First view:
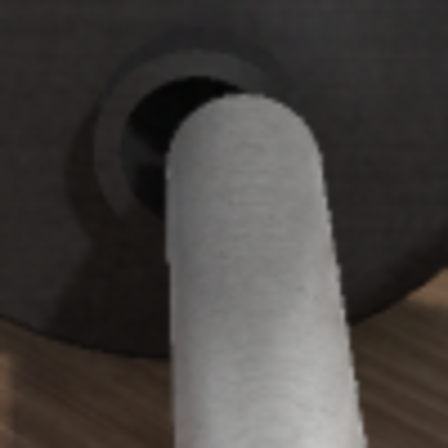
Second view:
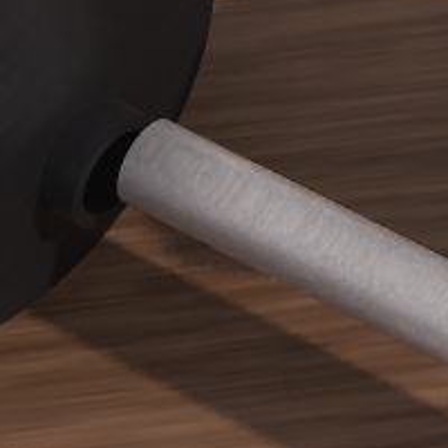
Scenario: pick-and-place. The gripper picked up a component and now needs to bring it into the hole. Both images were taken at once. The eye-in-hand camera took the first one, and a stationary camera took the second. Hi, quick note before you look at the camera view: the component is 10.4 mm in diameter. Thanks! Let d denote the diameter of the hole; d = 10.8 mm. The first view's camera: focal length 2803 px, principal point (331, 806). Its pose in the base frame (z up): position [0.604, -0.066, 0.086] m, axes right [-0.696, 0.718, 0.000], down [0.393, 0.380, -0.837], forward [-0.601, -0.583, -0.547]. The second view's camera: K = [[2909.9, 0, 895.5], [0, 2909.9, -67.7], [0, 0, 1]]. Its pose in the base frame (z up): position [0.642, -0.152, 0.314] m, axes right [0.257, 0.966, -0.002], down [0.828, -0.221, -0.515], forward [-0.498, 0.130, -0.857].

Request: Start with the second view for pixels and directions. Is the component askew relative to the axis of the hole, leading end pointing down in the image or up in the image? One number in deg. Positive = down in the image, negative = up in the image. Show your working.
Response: Leading end at (146, 160)
30 mm back along its center line: (369, 273)
If it were straight, that would be at (360, 286)
The difference has a component of 15.7 px up in the image
At about 9.21 px/mm, that's 15.7 / 9.21 = 1.7 mm
Its rear end leans asin(1.7 / 30) = 3° that way, so its leading end points down in the image
=> 3
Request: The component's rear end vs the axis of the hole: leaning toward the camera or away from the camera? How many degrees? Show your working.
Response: If it were straight, the component would be seen about 64° from end-on
It's seen about 65° from end-on
Its rear end leans 65 - 64 = 1° away from the camera, so its leading end points toward the camera
=> Away, 1 degree
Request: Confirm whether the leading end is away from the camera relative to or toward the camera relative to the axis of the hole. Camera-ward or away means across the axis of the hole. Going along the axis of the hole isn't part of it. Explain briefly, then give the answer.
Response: The second view: leading end at (146, 160), hole at (115, 172)
The first view: leading end at (243, 170), hole at (199, 154)
Let g be the gap along the axis, d the offset away from the second view's camera, and s the offset downward in the second view
s ≈ -2.8 mm
In the second view it looks 2.1 mm out along the axis: 0.9 g + 0.44 d = 2.1
In the first view it looks 0.7 mm out along the axis: 0.35 g + 0.86 d + 0.37 s = 0.7
Solving: g = 1.7 mm, d = 1.3 mm
=> Away
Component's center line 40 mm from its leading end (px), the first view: (267, 426)
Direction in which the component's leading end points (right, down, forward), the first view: [-0.06, -0.55, 0.84]
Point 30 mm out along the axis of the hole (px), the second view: (329, 298)
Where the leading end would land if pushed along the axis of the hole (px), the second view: (133, 153)
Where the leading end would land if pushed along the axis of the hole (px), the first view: (244, 160)
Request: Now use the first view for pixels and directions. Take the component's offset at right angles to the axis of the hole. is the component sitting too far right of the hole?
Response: yes
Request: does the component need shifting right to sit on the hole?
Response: no
